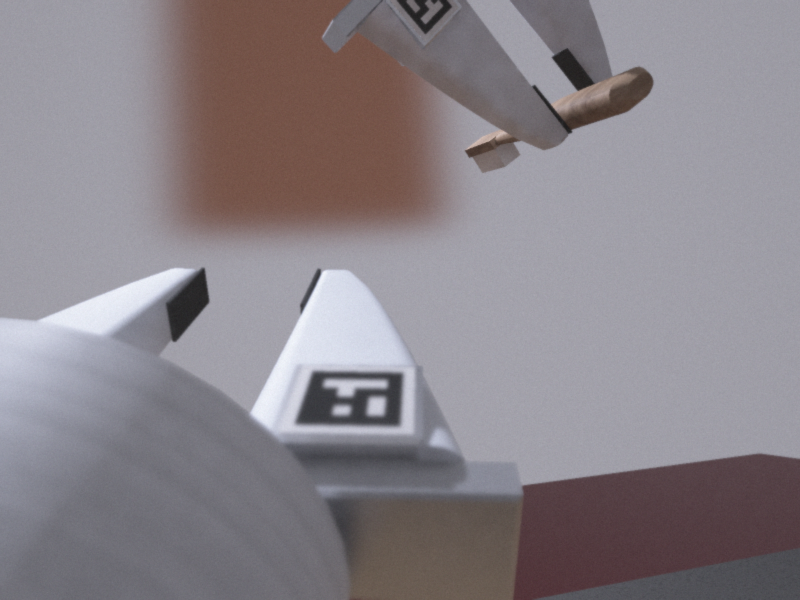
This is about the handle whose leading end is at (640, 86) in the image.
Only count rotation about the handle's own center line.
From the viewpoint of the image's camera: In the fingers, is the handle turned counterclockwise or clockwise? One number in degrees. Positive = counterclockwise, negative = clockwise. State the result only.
-10
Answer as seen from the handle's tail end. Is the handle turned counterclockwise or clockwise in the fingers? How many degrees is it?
10 degrees counterclockwise
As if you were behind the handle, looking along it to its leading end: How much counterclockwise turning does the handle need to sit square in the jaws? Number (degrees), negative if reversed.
-10
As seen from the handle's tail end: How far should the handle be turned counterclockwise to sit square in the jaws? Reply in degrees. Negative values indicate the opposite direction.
-10
